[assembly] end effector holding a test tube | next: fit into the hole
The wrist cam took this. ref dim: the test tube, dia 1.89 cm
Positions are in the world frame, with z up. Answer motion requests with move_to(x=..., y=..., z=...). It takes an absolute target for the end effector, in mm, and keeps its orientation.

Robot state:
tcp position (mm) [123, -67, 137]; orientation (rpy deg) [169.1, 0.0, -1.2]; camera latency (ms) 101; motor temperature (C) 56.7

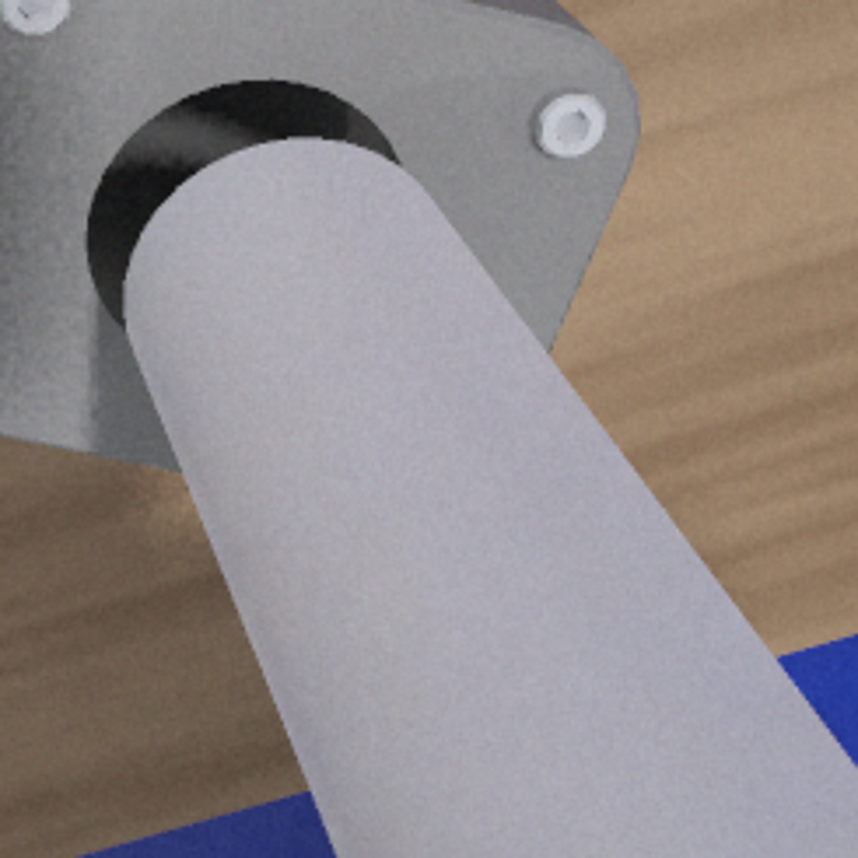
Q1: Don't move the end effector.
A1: move_to(x=123, y=-67, z=137)
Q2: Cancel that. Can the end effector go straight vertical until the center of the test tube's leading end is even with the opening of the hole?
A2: move_to(x=123, y=-67, z=130)
